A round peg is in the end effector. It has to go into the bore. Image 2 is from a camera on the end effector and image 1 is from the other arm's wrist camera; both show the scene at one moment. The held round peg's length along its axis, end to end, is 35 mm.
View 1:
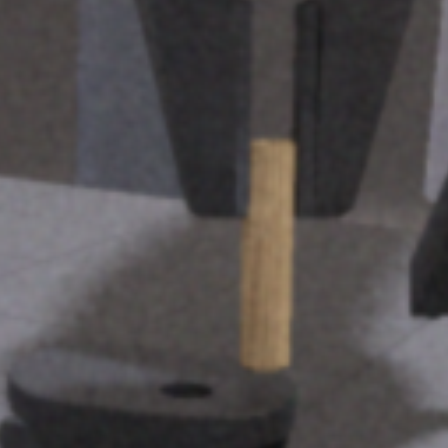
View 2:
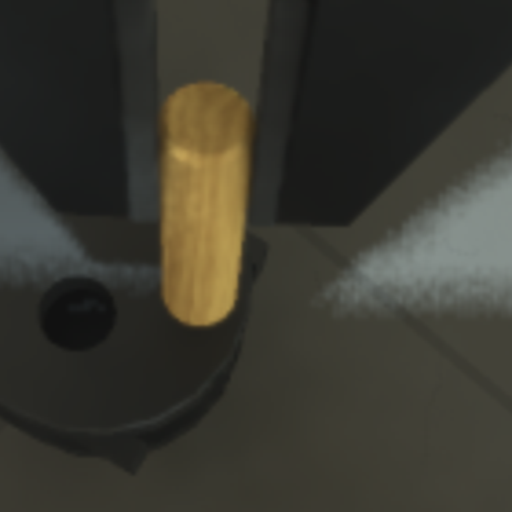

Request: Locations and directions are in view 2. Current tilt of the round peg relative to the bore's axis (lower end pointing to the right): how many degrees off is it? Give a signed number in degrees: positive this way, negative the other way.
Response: -1

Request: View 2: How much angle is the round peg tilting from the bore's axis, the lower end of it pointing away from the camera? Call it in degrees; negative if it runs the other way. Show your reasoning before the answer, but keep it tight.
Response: If it were straight, the round peg would be seen about 16° from end-on
It's seen about 23° from end-on
Its upper end leans 23 - 16 = 7° further from the camera, so its lower end points nearer to the camera
So: -7
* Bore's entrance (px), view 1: (186, 390)
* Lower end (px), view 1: (264, 367)
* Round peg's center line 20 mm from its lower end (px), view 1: (267, 239)
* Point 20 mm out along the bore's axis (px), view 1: (192, 262)
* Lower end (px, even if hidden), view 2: (199, 294)
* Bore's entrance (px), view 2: (77, 313)
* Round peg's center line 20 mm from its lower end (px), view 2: (203, 206)
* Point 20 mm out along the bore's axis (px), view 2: (59, 258)
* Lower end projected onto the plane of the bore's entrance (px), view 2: (199, 300)
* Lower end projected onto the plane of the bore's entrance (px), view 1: (263, 384)

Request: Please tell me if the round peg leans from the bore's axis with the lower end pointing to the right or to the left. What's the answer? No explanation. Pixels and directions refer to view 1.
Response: Right

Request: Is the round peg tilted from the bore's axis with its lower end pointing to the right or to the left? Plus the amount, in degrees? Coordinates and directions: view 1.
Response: Right, 2 deg
